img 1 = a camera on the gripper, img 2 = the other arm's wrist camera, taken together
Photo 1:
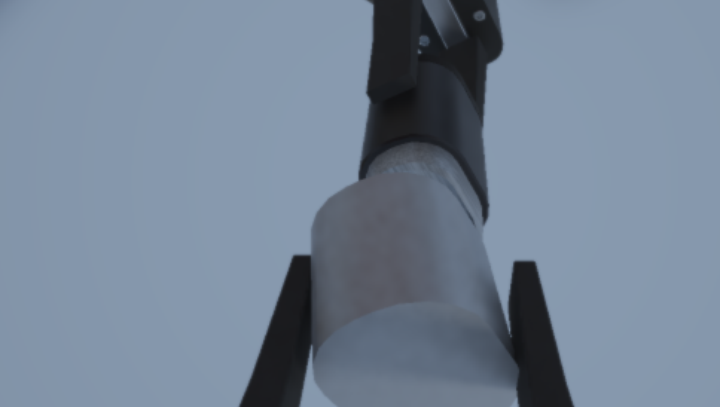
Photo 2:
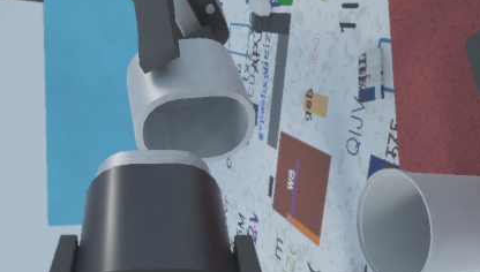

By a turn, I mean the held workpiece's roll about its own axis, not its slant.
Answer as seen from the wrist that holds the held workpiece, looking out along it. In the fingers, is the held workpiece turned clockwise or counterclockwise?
Counterclockwise
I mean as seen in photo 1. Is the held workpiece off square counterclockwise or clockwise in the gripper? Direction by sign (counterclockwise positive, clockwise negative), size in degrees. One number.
27
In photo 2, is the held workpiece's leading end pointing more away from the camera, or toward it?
Toward
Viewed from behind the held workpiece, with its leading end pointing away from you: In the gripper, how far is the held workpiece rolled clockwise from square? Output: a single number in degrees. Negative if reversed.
-27
